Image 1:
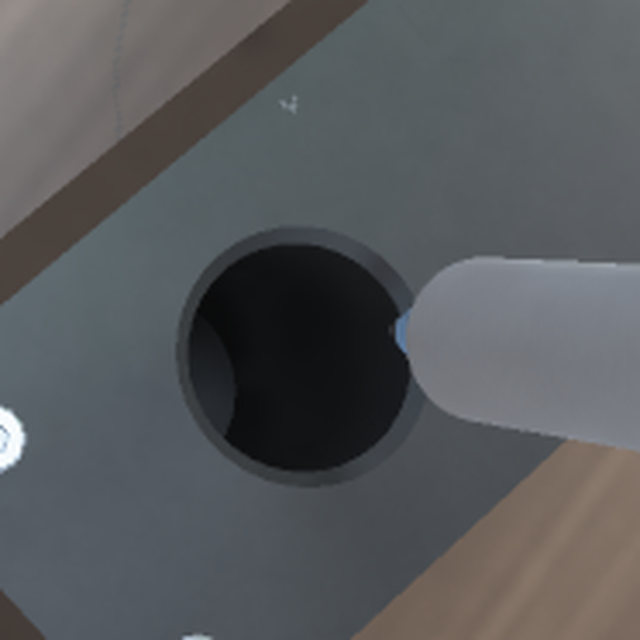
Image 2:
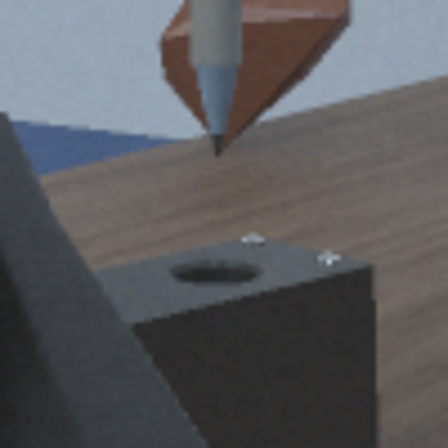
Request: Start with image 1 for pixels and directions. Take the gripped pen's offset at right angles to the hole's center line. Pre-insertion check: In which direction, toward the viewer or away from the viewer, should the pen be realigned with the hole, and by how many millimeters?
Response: Away from the viewer, 0.9 mm
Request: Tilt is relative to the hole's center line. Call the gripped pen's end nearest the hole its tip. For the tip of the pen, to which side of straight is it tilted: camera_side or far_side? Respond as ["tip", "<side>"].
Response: ["tip", "far_side"]
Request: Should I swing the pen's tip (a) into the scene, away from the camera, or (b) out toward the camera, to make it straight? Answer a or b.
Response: b
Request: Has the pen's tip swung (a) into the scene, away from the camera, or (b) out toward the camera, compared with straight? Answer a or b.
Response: a
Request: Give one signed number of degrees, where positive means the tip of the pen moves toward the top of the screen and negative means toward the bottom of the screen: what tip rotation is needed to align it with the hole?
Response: -5
